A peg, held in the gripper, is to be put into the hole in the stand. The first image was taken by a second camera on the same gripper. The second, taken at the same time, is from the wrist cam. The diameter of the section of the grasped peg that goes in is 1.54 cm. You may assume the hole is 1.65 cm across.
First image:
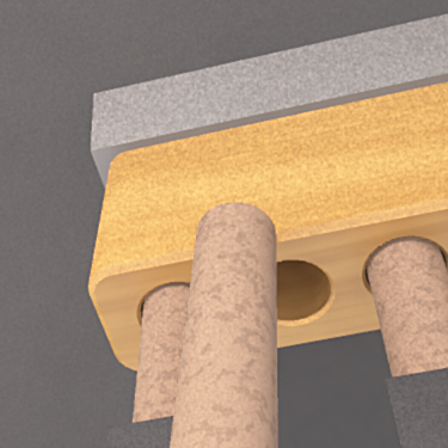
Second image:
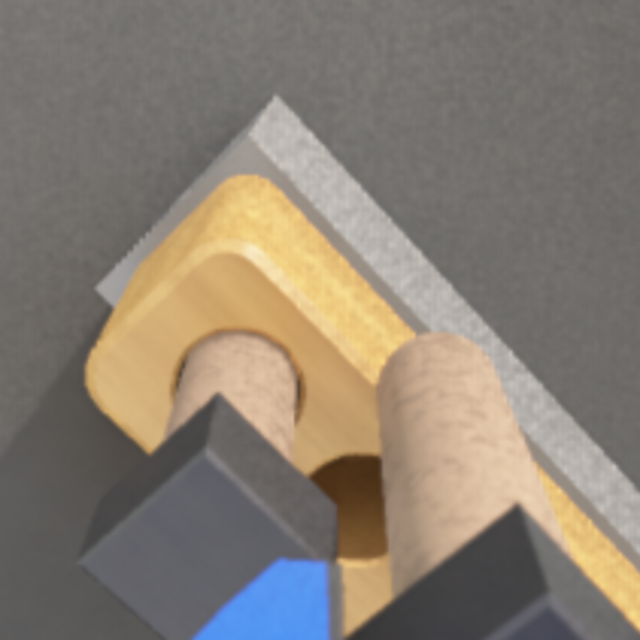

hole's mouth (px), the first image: (291, 293)
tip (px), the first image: (236, 234)
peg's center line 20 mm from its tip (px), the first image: (232, 306)
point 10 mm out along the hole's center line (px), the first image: (295, 328)
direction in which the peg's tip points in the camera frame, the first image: [0.07, -0.47, 0.88]
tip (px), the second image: (436, 391)
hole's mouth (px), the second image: (358, 510)
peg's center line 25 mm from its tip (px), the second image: (452, 456)
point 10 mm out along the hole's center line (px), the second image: (360, 544)
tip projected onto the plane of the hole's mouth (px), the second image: (435, 383)
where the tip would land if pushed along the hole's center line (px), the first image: (236, 226)

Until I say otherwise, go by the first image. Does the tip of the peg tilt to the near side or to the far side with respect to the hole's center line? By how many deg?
1 degree to the far side

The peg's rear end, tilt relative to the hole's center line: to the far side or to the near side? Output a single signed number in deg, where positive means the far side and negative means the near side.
-1

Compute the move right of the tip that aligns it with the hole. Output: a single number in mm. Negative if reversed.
9.9

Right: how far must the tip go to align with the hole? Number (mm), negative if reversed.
9.9

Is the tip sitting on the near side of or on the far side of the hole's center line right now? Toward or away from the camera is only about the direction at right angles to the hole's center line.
near side

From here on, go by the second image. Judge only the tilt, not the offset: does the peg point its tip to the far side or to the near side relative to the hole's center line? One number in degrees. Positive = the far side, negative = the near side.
4

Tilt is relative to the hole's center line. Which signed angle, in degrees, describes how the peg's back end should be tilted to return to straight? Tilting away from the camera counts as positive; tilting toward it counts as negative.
+4°
